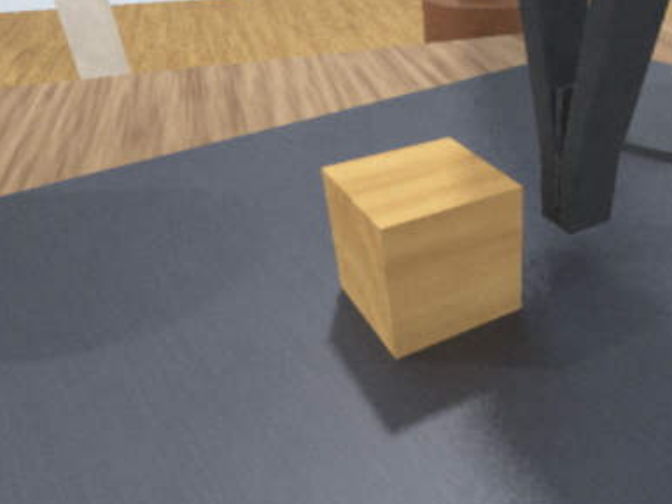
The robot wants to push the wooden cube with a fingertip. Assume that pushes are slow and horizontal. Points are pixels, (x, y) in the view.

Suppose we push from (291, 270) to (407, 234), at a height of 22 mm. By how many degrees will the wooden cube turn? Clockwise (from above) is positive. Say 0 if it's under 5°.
0
